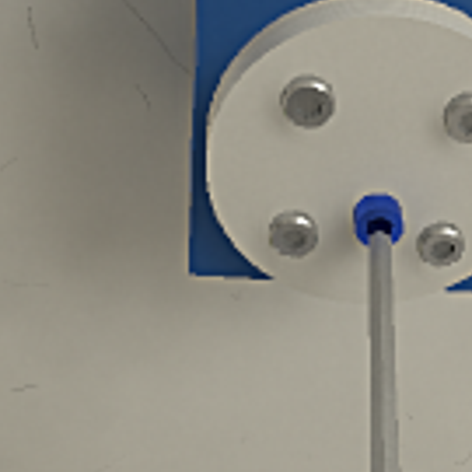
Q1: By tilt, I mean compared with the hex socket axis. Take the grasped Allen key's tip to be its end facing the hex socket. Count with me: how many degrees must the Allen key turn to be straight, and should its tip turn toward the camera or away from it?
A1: 7.6 degrees, toward the camera.
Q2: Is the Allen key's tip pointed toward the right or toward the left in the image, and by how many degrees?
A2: Toward the right, 3.8°
